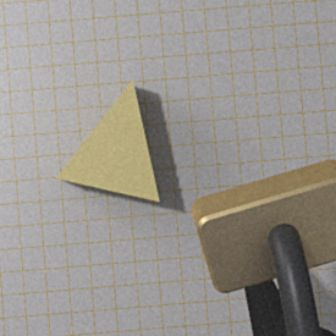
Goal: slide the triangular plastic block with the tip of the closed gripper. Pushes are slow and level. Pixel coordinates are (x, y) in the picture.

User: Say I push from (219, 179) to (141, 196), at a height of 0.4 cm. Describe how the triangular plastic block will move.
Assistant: It slides, and turns clockwise by about 15° (seen from above).
